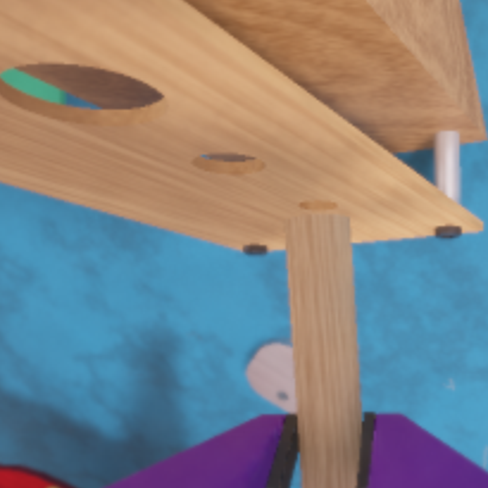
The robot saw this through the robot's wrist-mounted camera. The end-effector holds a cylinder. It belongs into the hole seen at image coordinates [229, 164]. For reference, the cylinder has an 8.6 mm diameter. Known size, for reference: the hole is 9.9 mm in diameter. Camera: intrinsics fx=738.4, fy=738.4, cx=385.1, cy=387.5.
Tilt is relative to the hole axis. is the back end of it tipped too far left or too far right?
right

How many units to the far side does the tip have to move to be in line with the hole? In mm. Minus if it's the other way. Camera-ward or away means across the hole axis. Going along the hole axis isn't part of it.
6.2

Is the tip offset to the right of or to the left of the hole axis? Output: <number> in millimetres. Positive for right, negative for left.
11.6

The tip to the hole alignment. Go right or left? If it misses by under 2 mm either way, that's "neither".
left

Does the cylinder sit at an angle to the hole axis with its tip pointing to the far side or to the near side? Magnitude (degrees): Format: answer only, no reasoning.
1.7° to the near side

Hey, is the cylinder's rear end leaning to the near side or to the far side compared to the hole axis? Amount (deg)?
1.7° to the far side
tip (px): [317, 220]
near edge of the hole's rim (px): [226, 153]
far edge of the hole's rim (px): [231, 174]
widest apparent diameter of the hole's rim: 74 px
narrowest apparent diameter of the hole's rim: 21 px
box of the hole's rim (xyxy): [191, 153, 265, 174]
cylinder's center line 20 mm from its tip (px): [327, 373]
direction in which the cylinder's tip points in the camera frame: [-0.06, -1.00, -0.04]
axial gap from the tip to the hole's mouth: 8.8 mm
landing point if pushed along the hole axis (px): [316, 153]
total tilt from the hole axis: 3.5°
